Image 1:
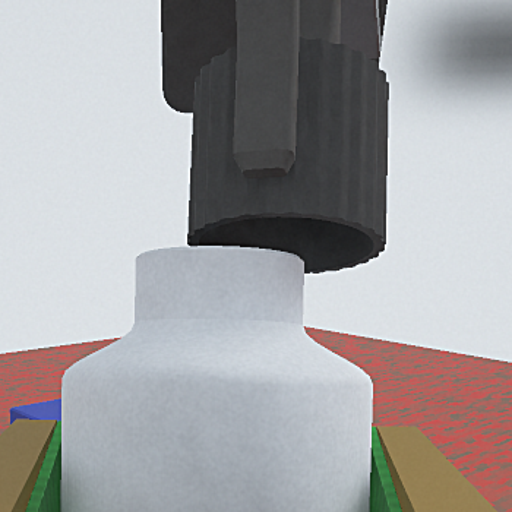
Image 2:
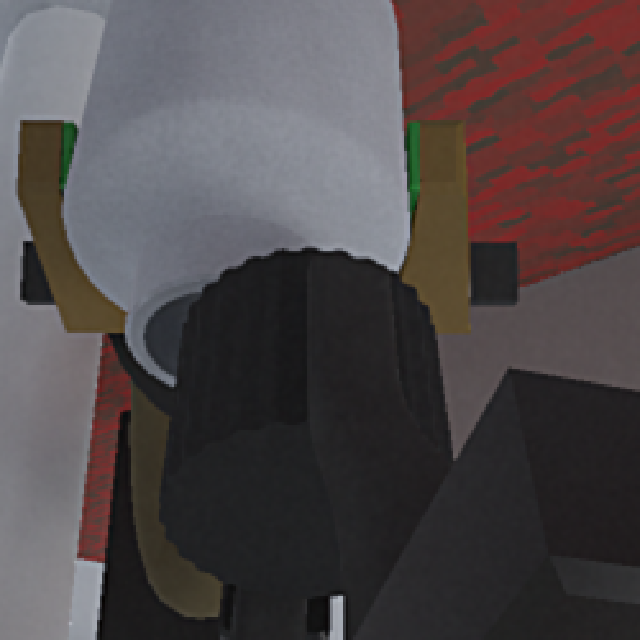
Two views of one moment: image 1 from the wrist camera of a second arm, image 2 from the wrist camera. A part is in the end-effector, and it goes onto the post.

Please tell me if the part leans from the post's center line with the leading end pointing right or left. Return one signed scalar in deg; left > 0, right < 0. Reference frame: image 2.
0
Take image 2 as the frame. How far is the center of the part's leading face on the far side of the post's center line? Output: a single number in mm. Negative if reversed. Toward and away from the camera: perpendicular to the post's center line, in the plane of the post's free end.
-3.6
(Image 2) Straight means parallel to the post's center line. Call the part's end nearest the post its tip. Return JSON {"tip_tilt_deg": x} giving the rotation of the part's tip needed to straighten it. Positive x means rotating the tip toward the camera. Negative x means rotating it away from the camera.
{"tip_tilt_deg": 9}
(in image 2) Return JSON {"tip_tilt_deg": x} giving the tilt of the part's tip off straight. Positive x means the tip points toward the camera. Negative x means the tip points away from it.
{"tip_tilt_deg": -9}
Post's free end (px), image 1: (220, 259)
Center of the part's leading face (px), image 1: (285, 247)
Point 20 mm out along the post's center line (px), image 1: (222, 128)
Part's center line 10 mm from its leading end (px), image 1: (287, 186)
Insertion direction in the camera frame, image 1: [-0.02, 1.00, 0.06]
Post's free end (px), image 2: (228, 345)
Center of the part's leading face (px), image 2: (308, 348)
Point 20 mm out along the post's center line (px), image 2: (216, 482)
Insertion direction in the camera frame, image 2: [0.02, -0.82, 0.57]
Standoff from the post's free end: 2.5 mm
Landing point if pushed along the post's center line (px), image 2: (309, 332)
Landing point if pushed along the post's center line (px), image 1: (285, 262)
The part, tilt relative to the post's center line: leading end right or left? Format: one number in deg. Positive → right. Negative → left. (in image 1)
-1
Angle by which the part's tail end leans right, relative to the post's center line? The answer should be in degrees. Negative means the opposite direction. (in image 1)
+1
